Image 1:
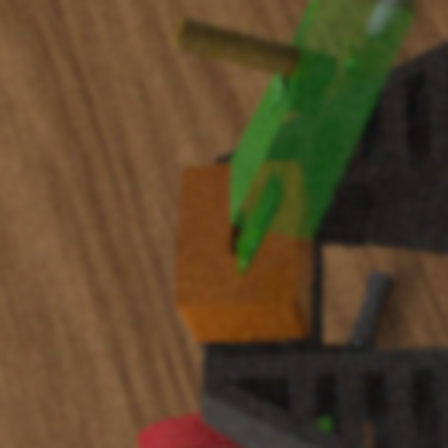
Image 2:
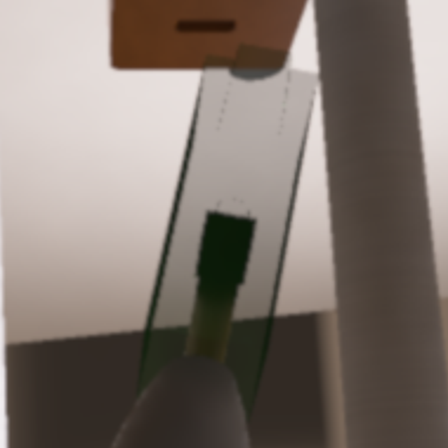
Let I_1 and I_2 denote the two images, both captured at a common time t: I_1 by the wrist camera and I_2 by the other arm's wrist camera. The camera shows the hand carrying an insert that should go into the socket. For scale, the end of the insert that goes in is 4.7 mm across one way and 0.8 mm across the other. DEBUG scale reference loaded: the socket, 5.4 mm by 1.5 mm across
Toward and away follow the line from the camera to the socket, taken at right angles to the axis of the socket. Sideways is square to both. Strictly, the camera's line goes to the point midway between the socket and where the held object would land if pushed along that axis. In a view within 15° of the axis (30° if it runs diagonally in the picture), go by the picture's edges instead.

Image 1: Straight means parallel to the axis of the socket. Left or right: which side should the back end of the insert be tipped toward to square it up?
Left
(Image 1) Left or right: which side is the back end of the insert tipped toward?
Right
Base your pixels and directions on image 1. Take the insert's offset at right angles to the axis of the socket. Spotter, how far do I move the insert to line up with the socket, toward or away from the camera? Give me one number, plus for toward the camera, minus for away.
-5 mm
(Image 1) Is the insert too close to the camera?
Yes.
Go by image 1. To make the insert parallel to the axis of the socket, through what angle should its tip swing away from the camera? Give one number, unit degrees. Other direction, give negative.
+5
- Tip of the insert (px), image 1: (242, 258)
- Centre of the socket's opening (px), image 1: (238, 231)
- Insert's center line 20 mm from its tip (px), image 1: (305, 127)
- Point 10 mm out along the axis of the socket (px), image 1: (220, 188)
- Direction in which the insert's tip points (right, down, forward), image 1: [-0.43, 0.64, 0.64]
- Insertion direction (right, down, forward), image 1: [-0.02, 0.45, 0.89]
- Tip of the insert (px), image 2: (265, 51)
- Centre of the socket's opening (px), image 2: (205, 26)
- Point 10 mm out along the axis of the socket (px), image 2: (213, 127)
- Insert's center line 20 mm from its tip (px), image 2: (237, 187)
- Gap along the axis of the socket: 3 mm
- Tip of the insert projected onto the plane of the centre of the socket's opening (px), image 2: (262, 17)
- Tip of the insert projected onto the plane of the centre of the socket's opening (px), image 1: (247, 272)
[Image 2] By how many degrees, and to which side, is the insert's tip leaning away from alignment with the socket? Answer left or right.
9 degrees, right
